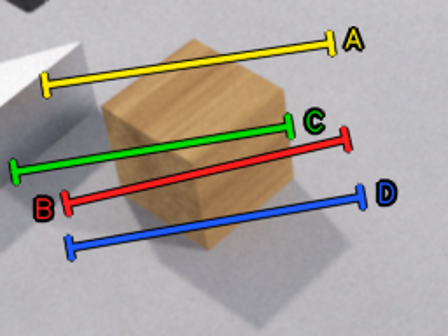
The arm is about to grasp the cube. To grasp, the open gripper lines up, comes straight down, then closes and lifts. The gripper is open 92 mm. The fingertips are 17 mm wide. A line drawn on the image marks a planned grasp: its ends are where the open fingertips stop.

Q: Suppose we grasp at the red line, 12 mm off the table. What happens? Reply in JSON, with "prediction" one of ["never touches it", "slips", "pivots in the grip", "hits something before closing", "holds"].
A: {"prediction": "holds"}
